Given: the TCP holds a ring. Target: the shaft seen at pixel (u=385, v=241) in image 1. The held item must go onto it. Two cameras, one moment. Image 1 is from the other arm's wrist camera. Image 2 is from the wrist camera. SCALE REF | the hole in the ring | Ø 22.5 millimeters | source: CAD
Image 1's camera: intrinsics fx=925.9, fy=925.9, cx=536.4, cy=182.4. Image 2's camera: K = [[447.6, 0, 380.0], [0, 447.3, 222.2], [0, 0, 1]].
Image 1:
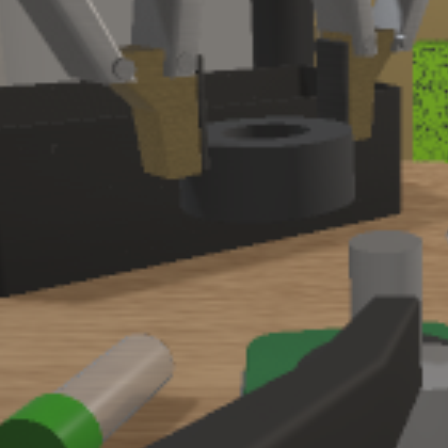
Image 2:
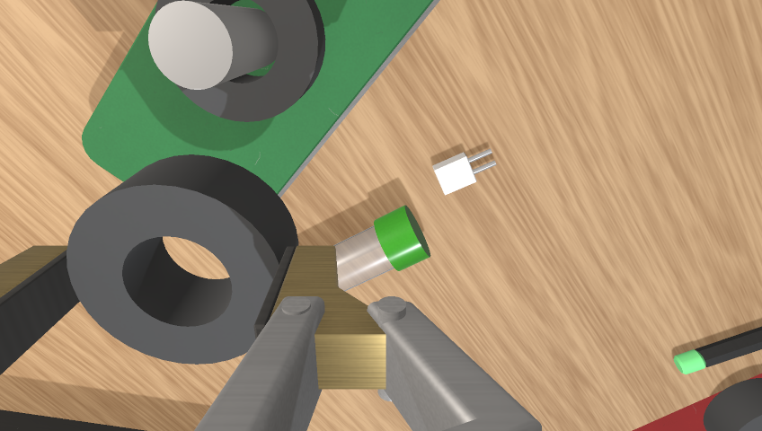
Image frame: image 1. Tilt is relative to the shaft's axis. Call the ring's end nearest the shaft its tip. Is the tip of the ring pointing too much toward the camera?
Yes
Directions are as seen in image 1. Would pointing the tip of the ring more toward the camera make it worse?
Yes
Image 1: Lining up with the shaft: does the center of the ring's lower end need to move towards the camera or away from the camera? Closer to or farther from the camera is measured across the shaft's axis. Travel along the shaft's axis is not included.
Towards
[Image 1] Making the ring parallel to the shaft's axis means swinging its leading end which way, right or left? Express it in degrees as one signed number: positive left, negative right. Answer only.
+1
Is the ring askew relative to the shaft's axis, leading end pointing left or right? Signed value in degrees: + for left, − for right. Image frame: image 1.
-1
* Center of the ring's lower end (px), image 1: x=270, y=200
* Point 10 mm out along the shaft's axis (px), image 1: x=385, y=200
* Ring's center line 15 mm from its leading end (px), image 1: x=267, y=145
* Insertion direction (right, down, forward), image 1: [-0.04, 0.97, 0.25]
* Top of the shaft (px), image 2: x=190, y=46
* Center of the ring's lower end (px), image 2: x=208, y=240
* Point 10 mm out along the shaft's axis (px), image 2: x=170, y=49
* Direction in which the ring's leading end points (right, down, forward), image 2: [0.00, -0.44, 0.90]
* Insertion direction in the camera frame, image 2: [0.00, -0.41, 0.91]
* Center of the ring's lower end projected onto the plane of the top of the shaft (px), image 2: x=210, y=239
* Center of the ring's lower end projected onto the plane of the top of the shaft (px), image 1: x=270, y=204
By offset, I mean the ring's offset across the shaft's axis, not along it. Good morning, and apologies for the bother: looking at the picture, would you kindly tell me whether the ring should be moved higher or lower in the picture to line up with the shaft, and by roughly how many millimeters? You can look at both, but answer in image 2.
Higher, by 44.5 mm
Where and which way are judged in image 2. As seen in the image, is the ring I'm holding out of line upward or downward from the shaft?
downward
